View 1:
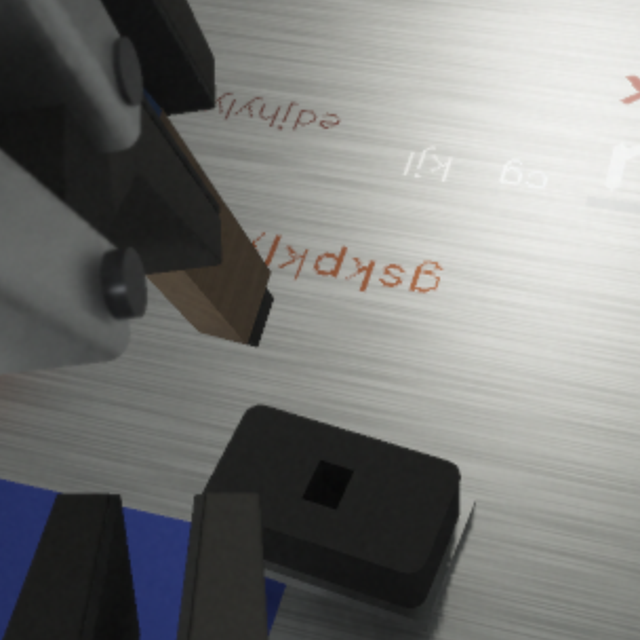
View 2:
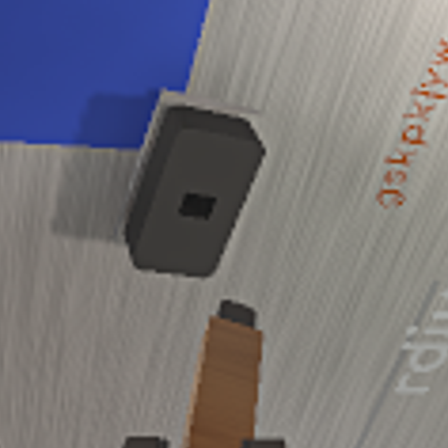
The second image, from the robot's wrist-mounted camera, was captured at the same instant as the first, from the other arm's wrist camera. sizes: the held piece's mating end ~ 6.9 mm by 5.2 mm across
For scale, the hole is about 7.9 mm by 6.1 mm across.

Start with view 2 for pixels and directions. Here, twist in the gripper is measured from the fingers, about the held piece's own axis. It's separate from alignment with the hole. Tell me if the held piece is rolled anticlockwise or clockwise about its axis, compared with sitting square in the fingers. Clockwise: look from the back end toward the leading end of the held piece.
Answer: Clockwise

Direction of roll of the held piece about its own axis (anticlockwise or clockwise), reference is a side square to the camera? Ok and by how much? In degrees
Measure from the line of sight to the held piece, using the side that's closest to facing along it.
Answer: Unclear from this view: probably between 20 degrees clockwise and 17 degrees anticlockwise. A closer look or another angle would help.

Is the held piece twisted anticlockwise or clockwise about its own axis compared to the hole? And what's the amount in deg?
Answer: Anticlockwise, 2 degrees

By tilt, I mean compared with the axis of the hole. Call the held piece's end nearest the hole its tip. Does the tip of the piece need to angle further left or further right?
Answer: Further left

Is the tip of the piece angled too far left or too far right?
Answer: Too far right

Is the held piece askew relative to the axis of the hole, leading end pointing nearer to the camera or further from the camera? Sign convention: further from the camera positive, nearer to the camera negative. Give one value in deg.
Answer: +13

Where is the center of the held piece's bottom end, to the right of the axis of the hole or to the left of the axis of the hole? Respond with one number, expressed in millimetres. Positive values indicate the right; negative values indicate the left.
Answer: -0.8

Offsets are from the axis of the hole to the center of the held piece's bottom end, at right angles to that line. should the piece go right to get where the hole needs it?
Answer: yes

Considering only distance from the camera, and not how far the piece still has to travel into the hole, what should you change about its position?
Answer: Move it farther from the camera
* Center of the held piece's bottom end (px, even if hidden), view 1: [253, 325]
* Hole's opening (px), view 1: [328, 484]
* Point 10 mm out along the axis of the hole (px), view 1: [323, 451]
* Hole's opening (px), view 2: [197, 206]
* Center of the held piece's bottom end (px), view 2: [236, 308]
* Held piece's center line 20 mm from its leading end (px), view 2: [226, 375]
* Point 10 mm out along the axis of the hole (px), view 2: [207, 230]
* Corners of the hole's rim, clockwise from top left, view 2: [185, 192], [217, 197], [208, 219], [177, 214]
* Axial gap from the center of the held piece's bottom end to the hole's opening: 45.0 mm
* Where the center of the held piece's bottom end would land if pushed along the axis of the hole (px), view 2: [184, 184]
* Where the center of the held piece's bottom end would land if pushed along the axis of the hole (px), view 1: [288, 499]
